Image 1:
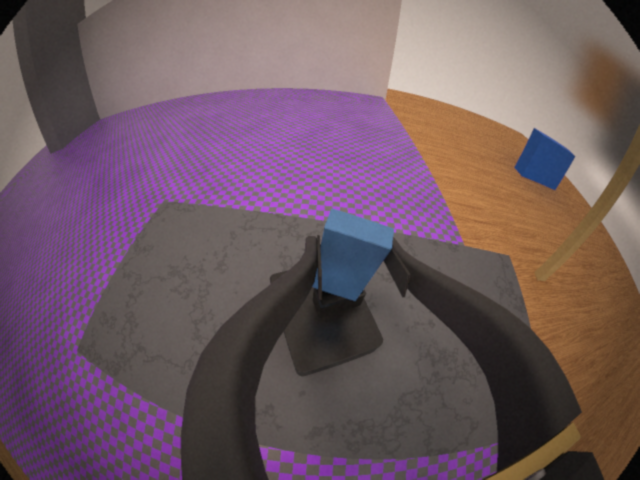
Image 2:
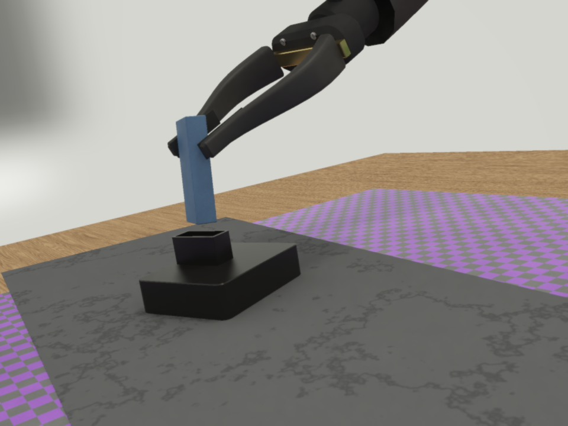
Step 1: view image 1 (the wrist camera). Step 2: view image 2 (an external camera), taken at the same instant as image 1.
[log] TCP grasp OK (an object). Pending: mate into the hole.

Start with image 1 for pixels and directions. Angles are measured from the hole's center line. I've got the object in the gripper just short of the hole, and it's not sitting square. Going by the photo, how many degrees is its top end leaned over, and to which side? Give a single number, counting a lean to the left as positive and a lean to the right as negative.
-4°
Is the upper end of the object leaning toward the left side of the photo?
No
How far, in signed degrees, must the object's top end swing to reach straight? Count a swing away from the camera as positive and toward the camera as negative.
+5°
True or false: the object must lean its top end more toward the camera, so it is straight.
False
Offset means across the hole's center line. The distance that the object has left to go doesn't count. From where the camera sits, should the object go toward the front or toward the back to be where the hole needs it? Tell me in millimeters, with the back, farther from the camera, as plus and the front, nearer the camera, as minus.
+1.4 mm
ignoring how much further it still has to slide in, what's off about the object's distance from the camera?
it's too close
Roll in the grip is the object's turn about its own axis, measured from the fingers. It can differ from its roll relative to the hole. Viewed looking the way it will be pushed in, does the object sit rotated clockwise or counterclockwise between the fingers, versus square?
clockwise
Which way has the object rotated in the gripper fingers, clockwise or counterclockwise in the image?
Clockwise
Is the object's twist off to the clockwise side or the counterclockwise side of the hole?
clockwise
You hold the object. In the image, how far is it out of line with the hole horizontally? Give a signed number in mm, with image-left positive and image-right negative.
+3.9 mm
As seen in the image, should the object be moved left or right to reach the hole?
Right
